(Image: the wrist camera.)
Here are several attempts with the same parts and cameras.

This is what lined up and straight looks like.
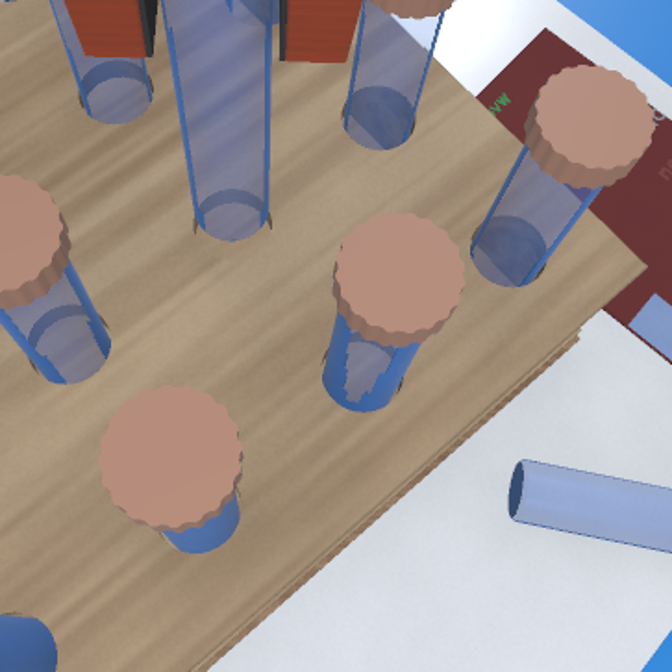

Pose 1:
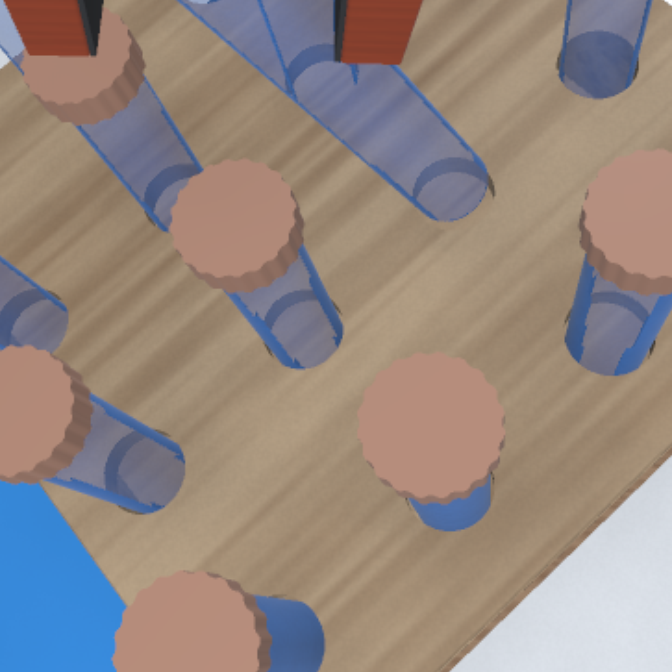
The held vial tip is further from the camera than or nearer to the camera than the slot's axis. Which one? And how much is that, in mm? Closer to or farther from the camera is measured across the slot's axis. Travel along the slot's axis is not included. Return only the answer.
nearer, 2.4 mm
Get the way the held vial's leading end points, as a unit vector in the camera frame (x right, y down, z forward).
[0.51, 0.30, 0.81]

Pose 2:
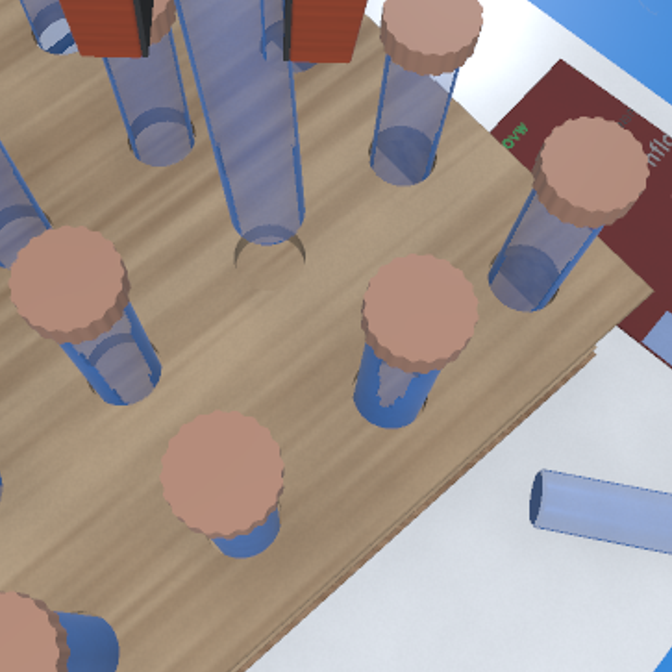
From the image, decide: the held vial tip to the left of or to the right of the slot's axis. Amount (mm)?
right, 0.3 mm
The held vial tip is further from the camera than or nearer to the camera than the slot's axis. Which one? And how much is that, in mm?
nearer, 1.8 mm
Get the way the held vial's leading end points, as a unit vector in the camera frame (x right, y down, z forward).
[0.03, 0.38, 0.93]

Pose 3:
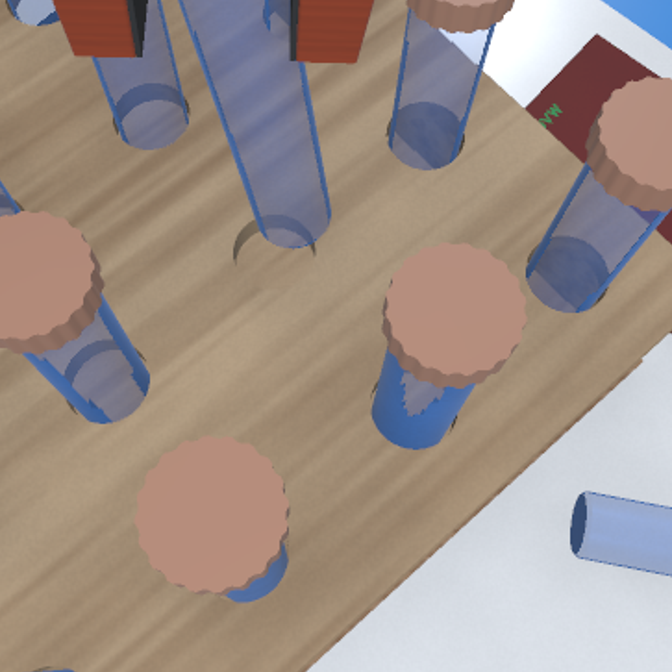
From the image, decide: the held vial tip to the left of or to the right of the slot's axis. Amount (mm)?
right, 4.6 mm
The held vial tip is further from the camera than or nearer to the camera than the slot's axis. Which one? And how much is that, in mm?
further, 6.9 mm
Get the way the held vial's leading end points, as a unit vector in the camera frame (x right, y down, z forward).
[0.10, 0.39, 0.92]

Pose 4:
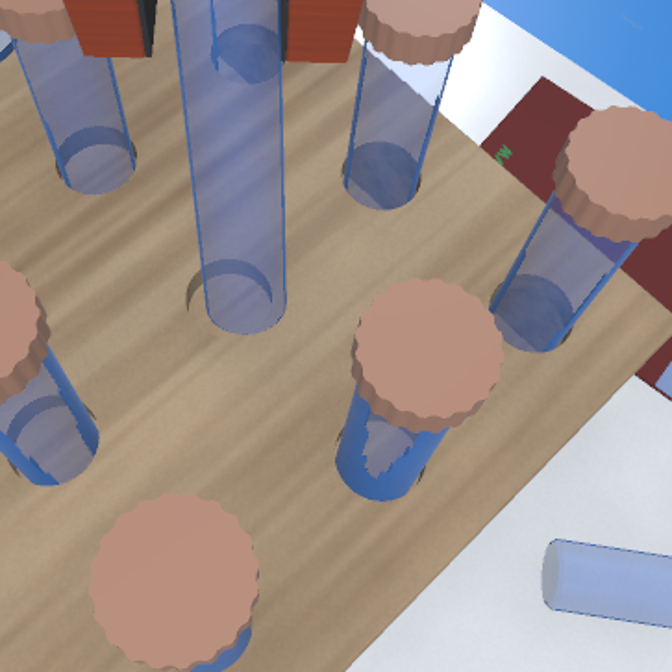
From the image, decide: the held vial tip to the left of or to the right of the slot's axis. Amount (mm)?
right, 3.3 mm
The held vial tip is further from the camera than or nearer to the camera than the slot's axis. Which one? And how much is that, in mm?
nearer, 3.2 mm
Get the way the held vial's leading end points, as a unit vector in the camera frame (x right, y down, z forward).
[0.00, 0.69, 0.73]

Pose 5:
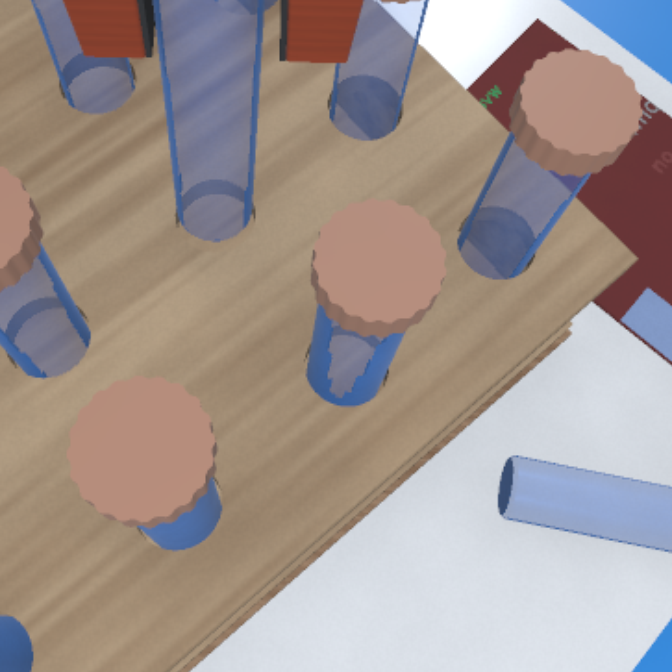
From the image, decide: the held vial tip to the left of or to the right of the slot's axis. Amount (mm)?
left, 0.1 mm
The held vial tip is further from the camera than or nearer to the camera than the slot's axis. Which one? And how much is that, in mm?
nearer, 0.3 mm
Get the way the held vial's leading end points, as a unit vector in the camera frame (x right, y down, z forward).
[-0.08, 0.36, 0.93]

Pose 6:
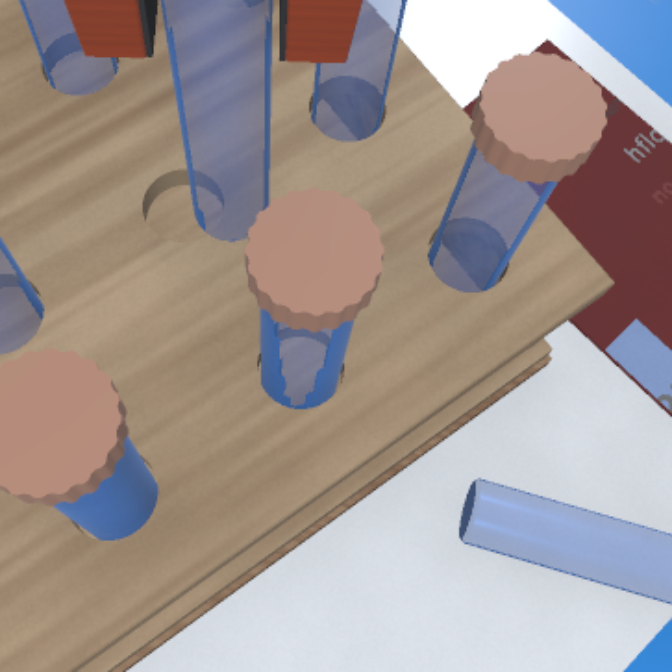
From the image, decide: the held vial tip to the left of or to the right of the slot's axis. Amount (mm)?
right, 9.8 mm
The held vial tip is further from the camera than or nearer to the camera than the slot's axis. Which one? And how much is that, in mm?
nearer, 2.3 mm
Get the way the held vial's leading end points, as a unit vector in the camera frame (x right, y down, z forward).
[-0.05, 0.36, 0.93]

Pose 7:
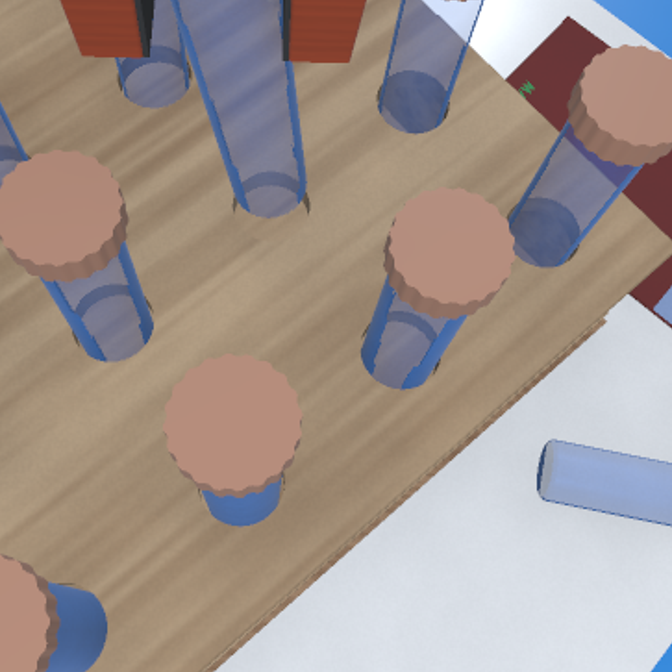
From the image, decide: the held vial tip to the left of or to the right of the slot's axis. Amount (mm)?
left, 0.4 mm
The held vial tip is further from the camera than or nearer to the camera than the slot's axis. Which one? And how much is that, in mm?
further, 0.5 mm
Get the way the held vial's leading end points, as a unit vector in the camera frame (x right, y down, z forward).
[0.04, 0.28, 0.96]
